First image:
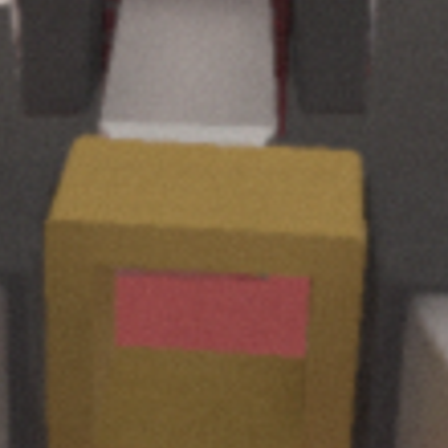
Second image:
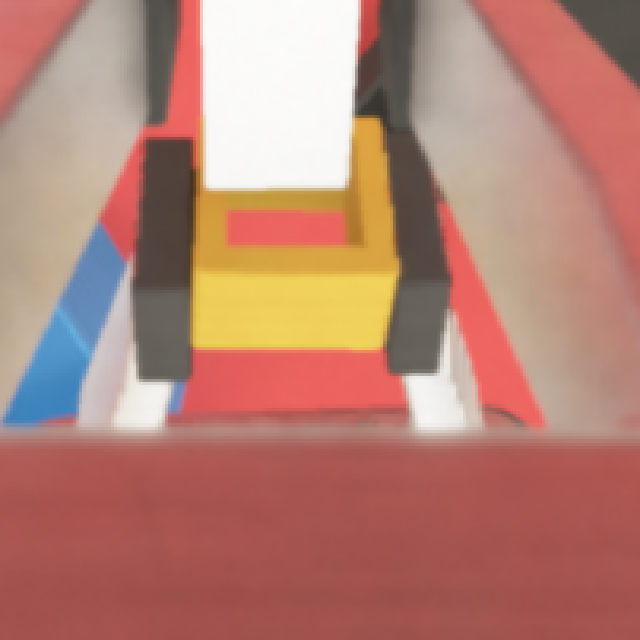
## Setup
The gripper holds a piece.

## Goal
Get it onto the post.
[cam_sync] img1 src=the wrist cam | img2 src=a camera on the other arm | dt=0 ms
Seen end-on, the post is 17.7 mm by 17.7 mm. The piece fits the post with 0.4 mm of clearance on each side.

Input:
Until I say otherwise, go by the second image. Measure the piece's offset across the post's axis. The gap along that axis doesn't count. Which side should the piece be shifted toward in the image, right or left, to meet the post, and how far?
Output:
Left, 2.8 mm
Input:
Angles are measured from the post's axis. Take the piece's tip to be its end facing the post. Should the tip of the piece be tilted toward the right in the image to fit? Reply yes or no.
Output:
no
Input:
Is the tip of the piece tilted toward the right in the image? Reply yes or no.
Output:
yes
